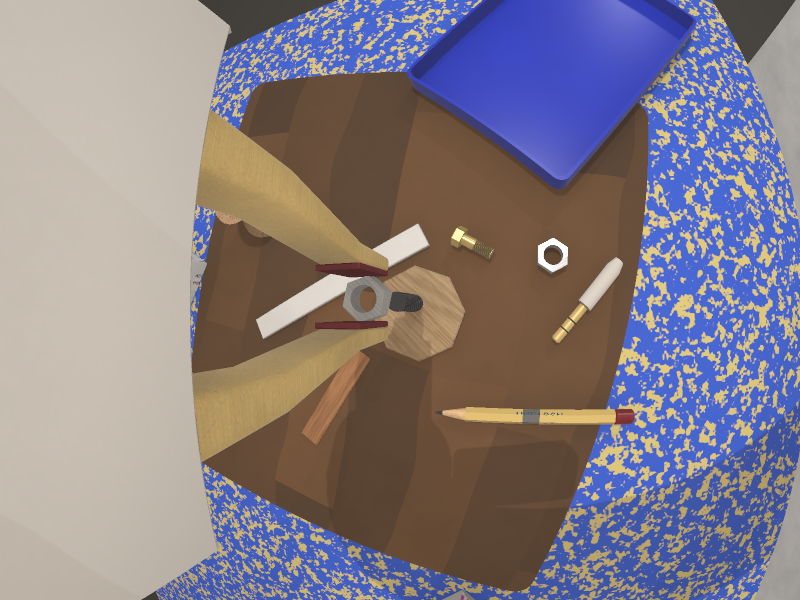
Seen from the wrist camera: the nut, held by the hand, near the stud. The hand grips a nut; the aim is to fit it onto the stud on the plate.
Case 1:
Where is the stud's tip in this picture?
[395, 301]
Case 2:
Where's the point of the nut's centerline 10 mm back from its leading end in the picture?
[363, 298]
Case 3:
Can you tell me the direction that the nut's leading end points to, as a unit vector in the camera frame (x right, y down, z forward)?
[0.31, 0.00, 0.95]
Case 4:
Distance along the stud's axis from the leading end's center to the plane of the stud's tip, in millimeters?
37.5 mm
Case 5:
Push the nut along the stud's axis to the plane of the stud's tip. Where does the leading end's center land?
[395, 301]
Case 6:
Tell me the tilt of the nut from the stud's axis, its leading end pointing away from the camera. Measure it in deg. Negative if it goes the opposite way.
0
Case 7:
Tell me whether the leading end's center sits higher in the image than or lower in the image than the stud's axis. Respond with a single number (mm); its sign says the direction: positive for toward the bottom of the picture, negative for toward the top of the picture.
0.0
